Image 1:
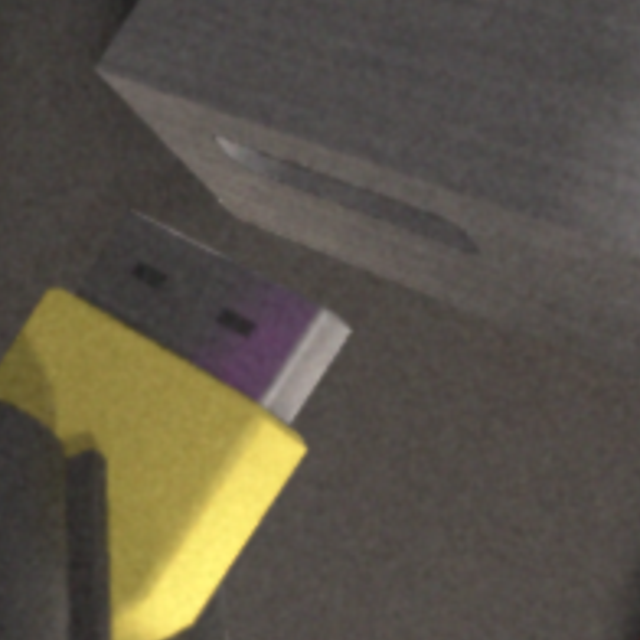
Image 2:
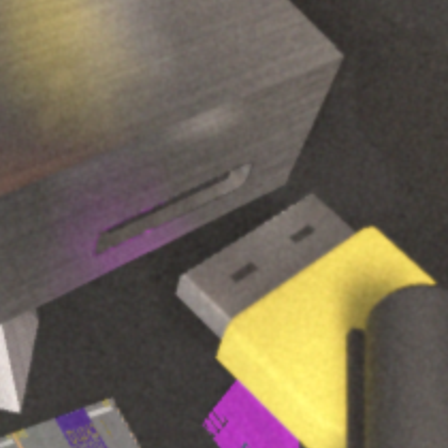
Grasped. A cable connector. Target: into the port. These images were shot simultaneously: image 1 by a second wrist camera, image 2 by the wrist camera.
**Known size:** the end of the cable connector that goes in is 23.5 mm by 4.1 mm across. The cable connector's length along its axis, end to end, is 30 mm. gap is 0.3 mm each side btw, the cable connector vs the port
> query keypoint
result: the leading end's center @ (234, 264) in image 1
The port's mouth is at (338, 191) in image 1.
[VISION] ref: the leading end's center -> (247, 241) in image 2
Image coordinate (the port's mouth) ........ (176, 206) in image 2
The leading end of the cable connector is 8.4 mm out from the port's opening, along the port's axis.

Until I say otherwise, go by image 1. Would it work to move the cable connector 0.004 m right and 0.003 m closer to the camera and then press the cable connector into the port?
No. Tilt the cable connector's back end 4 degrees closer to the camera, pivoting on its leading end. Twist it 2 degrees clockwise, as seen from its back end. Then make that move, and guide it straight in.
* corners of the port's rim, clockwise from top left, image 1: (211, 134), (456, 222), (480, 254), (239, 164)
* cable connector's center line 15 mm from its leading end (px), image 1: (128, 427)
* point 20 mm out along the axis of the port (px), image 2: (282, 324)
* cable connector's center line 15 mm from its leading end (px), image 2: (332, 322)
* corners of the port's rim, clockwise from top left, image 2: (98, 232), (253, 160), (243, 184), (92, 256)
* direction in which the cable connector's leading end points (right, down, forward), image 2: [-0.71, -0.67, 0.20]
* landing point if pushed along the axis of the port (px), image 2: (204, 194)
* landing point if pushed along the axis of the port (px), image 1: (293, 174)
